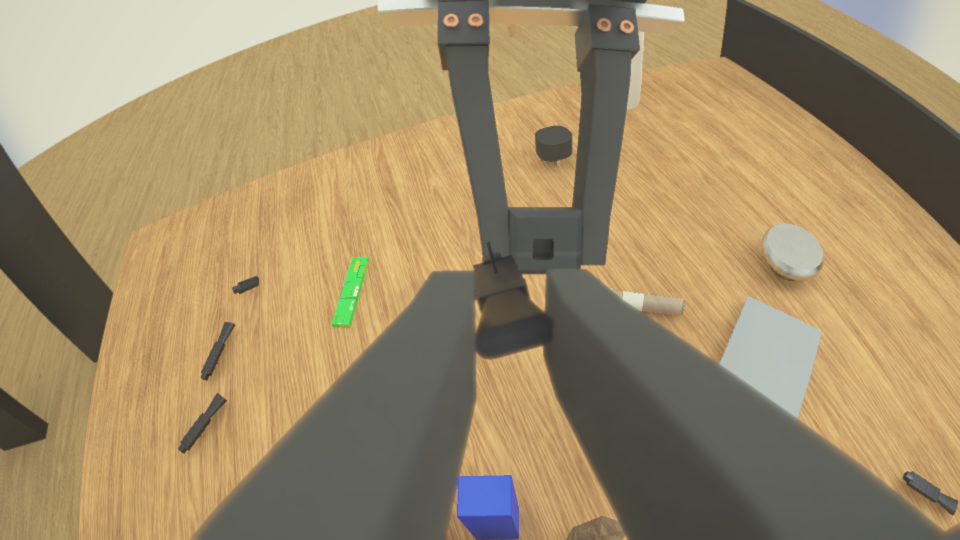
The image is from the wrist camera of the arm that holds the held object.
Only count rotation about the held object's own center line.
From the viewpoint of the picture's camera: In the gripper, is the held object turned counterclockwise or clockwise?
Counterclockwise
